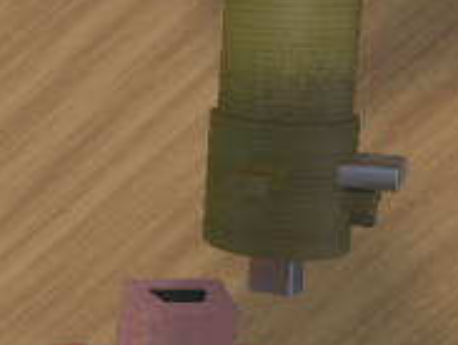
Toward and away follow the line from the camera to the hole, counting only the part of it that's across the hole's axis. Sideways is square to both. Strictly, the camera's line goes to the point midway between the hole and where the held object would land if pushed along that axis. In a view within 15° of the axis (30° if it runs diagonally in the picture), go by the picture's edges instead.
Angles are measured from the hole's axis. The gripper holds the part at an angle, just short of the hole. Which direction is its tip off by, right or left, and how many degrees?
Right, 5.4 degrees

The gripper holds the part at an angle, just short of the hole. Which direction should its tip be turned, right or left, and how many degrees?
Left, 5.4 degrees

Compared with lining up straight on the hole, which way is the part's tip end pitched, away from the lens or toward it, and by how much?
Toward the lens, 10.6°

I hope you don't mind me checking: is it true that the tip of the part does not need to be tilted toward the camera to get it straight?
Yes

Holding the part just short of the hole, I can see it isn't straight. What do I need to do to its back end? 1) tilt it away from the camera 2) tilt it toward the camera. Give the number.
2

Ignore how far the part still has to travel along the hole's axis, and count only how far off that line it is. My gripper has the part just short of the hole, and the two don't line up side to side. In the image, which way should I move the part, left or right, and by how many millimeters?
Left, 7.7 mm

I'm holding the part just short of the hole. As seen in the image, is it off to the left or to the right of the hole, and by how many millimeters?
To the right, 7.7 mm
